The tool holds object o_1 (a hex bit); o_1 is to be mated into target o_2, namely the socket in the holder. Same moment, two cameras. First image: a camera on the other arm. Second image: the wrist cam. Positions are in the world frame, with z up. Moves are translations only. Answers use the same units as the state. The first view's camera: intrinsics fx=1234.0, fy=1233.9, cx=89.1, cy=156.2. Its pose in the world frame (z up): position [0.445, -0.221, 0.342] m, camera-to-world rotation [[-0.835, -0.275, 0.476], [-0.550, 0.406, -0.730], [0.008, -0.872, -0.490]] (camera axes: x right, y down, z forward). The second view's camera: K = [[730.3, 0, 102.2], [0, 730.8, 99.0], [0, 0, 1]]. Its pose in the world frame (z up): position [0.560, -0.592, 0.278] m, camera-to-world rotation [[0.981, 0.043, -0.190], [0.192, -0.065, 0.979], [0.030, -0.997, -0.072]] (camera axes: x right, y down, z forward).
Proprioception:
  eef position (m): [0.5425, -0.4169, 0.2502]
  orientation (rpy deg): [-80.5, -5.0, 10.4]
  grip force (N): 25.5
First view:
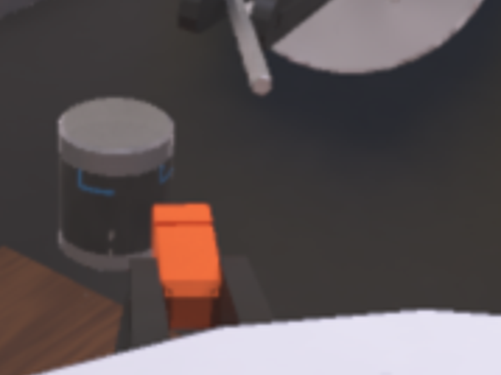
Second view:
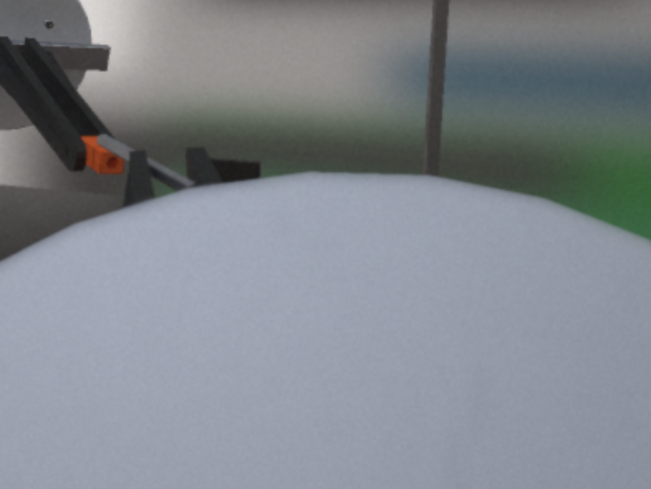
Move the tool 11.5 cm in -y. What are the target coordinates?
[0.5425, -0.5319, 0.2502]
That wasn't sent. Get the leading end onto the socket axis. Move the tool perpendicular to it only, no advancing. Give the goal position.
[0.5541, -0.4081, 0.2370]
